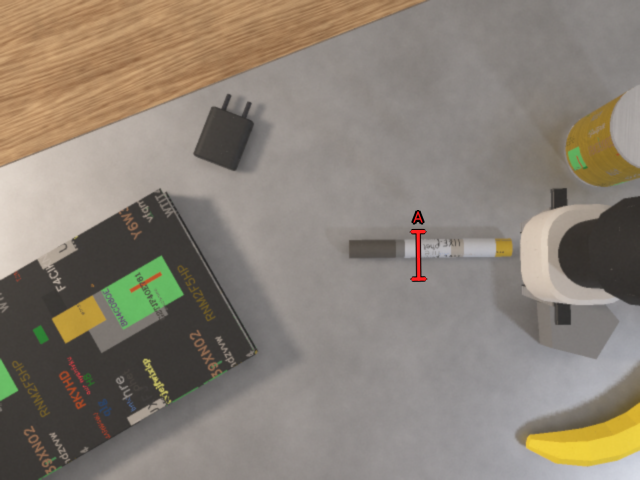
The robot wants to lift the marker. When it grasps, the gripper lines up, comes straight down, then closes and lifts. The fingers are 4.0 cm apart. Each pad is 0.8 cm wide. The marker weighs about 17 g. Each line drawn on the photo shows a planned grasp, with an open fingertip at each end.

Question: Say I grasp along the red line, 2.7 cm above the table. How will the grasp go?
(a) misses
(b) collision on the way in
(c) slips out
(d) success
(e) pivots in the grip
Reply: a
